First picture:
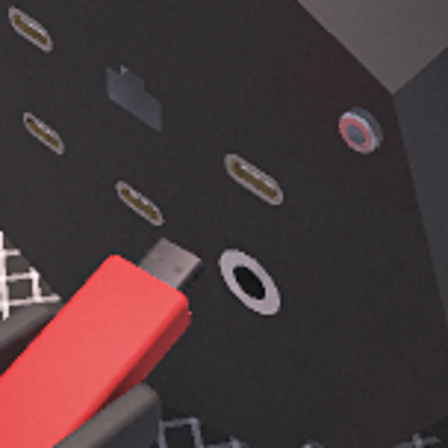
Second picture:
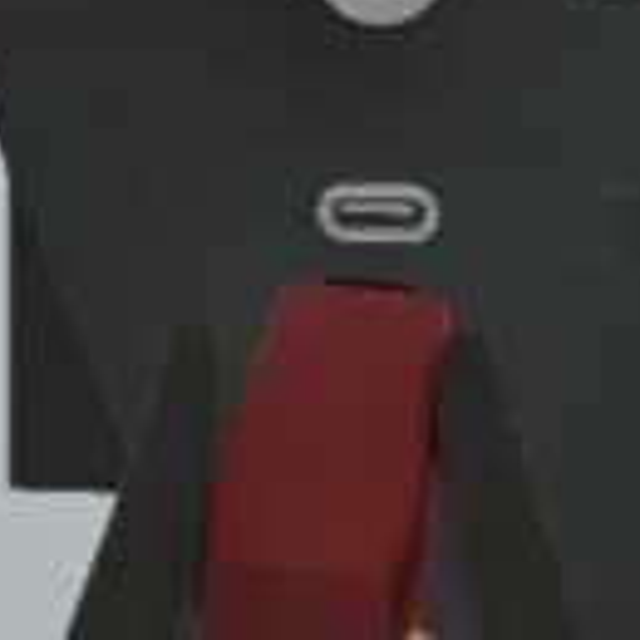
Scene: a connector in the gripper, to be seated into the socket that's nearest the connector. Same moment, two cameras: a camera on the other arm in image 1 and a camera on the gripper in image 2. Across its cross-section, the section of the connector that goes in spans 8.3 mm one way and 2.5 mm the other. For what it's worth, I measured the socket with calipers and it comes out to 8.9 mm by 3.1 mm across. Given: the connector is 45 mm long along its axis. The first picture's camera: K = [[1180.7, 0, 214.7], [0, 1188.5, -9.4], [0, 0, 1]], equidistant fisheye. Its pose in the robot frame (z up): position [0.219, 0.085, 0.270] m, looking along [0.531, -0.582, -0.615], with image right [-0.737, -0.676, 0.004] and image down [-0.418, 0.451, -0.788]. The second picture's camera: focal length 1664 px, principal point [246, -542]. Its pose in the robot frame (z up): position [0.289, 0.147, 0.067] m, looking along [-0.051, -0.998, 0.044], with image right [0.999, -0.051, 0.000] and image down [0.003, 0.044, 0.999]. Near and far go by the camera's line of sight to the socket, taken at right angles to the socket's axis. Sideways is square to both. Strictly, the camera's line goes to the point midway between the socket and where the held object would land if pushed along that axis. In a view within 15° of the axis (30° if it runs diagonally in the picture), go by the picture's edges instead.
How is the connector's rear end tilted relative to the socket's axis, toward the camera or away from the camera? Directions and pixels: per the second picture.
toward

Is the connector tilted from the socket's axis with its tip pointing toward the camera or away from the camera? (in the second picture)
away

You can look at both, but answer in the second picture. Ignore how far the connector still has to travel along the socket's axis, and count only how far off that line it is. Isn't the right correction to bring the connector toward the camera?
No

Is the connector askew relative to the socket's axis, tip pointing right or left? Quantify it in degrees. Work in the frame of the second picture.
right, 6°

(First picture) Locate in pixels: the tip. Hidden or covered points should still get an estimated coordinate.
[182, 251]

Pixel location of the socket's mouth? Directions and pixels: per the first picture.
[253, 179]

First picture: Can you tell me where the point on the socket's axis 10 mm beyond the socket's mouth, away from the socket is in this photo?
[206, 217]

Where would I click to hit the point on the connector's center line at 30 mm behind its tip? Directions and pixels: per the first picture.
[44, 411]

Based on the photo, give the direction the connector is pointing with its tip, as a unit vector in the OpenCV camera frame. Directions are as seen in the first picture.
[0.58, -0.59, 0.56]

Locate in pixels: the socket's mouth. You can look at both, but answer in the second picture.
[378, 212]

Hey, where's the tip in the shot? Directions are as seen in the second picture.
[370, 294]

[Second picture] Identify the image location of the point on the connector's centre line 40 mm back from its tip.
[307, 570]

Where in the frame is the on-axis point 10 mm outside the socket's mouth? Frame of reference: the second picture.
[381, 269]

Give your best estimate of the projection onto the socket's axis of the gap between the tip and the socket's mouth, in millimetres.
16 mm

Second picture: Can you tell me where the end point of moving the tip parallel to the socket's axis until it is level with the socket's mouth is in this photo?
[366, 200]

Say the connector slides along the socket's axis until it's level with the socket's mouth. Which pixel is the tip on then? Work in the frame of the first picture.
[259, 188]

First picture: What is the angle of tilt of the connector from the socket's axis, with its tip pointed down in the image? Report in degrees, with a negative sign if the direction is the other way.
-9

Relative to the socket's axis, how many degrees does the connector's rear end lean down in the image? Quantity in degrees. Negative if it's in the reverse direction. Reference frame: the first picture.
9
